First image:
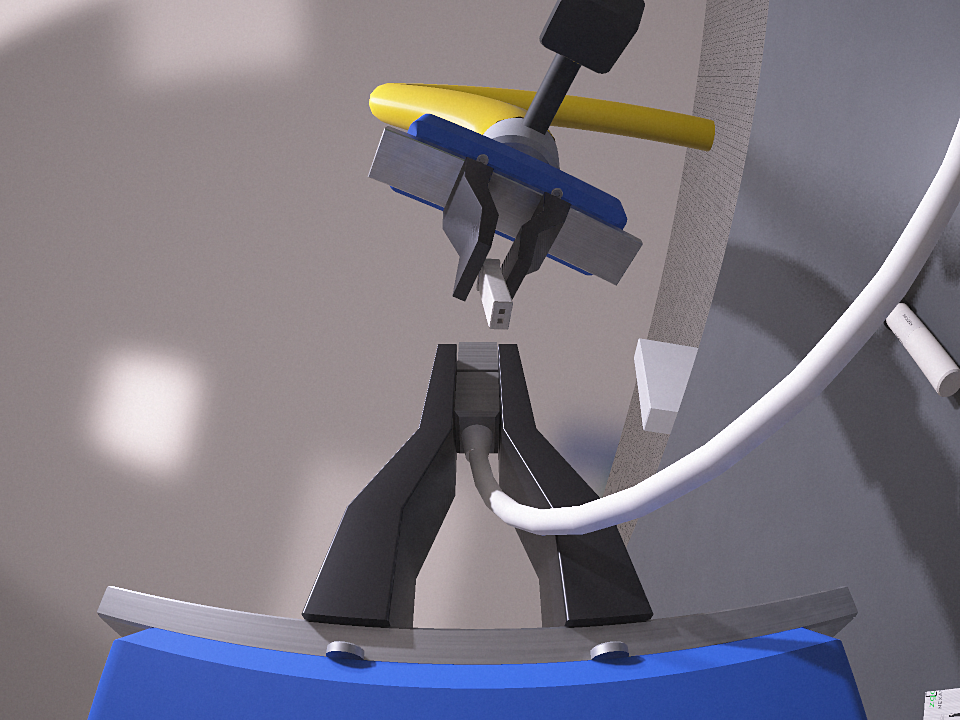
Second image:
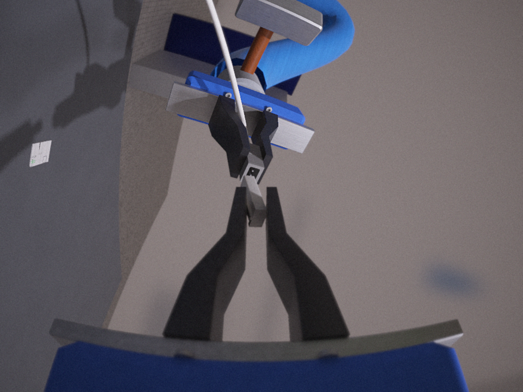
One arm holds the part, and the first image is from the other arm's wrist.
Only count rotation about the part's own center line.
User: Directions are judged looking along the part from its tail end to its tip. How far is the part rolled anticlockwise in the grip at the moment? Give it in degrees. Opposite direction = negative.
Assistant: -16.2
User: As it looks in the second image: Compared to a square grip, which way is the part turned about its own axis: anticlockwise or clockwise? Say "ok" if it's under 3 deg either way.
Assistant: clockwise
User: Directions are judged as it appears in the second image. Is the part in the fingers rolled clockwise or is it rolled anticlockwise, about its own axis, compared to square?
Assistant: clockwise
